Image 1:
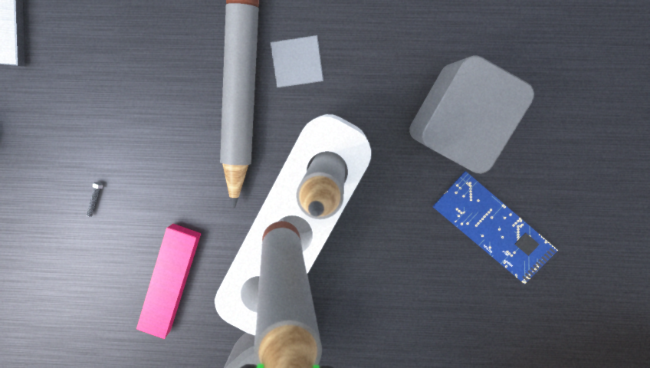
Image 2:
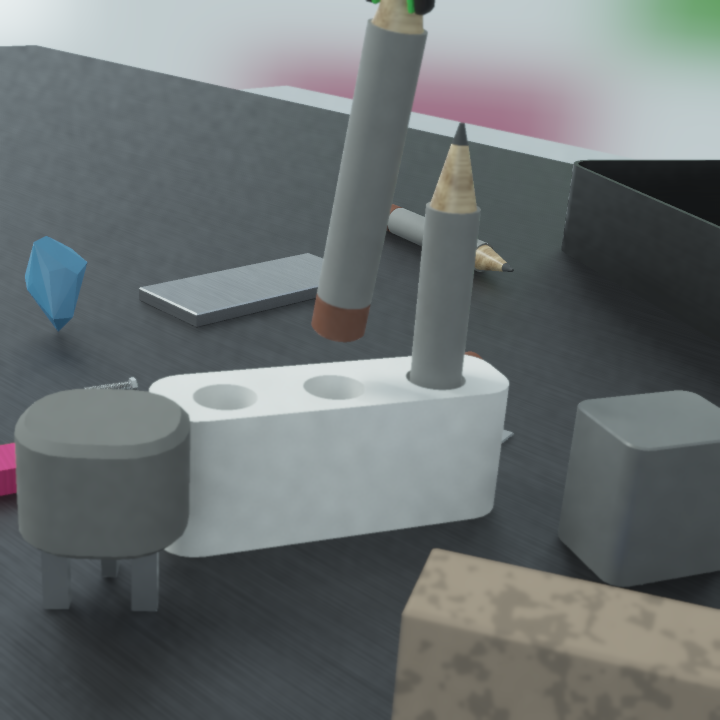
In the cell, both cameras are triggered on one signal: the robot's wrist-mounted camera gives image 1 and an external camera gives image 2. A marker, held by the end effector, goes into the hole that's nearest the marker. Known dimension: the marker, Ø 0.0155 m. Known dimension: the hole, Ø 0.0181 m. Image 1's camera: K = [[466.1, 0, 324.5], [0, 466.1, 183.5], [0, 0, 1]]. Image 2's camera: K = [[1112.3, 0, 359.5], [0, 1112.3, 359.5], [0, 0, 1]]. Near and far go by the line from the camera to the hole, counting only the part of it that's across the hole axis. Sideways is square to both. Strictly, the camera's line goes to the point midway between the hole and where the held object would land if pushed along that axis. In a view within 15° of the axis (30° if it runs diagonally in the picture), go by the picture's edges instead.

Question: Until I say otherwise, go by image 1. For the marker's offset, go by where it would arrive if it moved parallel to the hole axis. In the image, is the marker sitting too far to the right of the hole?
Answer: No
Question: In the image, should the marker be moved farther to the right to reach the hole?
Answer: Yes
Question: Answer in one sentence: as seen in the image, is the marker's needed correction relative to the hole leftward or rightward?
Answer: Its needed correction is rightward.
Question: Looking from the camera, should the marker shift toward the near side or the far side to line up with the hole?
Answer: Far side
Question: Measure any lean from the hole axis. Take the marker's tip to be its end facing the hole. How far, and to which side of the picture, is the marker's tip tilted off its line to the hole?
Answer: 8.6° to the left
